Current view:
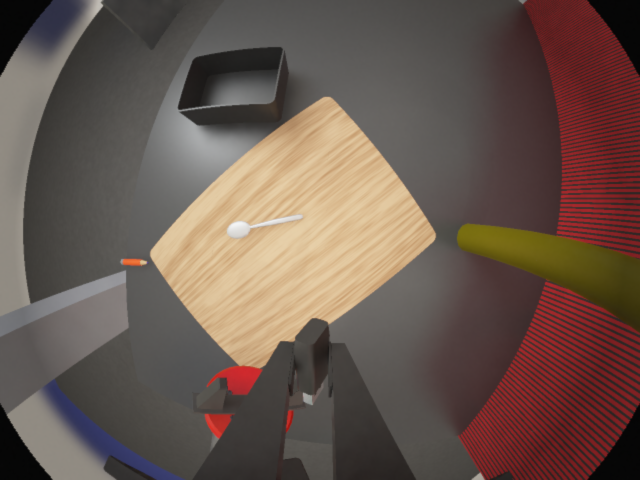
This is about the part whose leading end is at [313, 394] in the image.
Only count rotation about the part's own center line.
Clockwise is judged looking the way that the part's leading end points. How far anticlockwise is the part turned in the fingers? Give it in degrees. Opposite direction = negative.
-26
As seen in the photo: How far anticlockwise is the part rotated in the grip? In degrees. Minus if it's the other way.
-26
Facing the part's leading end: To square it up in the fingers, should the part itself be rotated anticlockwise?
No
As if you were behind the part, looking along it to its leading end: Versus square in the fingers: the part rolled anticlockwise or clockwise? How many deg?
26° clockwise
